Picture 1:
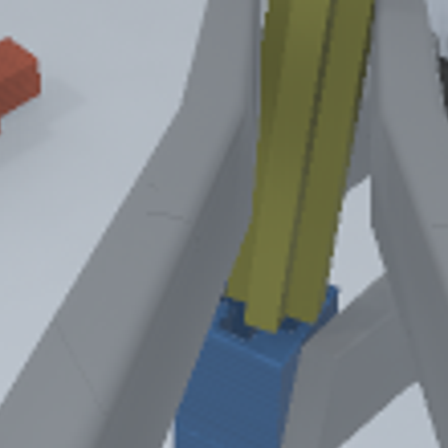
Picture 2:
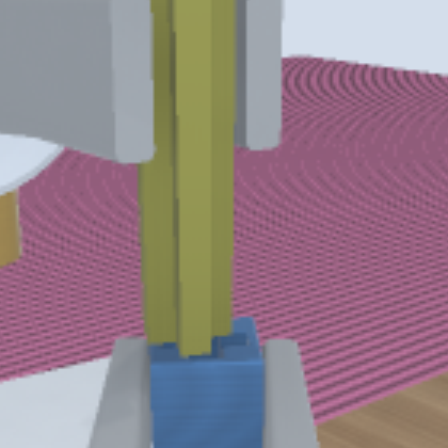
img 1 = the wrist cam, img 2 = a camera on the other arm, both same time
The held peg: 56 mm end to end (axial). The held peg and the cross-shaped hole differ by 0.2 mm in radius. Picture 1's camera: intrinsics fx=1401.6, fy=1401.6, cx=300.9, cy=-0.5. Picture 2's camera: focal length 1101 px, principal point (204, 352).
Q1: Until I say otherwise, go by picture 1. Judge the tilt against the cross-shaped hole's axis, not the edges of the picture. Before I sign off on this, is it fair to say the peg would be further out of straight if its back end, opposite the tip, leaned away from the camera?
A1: Yes
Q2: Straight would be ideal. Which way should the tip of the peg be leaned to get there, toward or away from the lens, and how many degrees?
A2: Away from the lens, 8°
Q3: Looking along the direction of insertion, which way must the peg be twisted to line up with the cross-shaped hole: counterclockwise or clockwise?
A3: clockwise
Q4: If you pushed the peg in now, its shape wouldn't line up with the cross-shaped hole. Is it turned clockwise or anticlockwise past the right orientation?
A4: It's turned anticlockwise past it.
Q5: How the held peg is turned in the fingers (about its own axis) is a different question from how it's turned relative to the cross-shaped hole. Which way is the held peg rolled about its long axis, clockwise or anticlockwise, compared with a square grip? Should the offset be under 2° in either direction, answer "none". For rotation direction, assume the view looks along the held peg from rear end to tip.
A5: clockwise
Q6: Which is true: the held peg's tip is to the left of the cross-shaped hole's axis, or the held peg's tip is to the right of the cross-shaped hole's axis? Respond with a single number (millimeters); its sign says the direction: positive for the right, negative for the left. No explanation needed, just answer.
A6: +2.2
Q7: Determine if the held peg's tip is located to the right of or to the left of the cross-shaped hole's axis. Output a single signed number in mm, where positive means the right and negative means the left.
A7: +2.2
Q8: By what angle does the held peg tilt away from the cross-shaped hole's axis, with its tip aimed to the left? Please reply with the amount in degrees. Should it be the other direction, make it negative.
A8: +4
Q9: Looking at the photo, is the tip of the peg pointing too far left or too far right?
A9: It's pointing too far left.
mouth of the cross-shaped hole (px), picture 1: (258, 301)
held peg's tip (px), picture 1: (275, 300)
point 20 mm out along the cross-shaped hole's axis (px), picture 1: (264, 188)
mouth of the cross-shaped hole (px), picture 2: (204, 339)
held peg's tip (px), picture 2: (187, 331)
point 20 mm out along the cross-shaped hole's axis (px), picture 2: (203, 207)
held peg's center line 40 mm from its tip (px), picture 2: (183, 62)
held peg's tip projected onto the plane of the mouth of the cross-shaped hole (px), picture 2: (187, 340)
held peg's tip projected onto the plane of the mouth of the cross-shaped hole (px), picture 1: (274, 307)
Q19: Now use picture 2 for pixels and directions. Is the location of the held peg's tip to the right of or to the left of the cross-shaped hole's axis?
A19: left
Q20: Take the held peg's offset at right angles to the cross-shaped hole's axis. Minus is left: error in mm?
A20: -2.4 mm
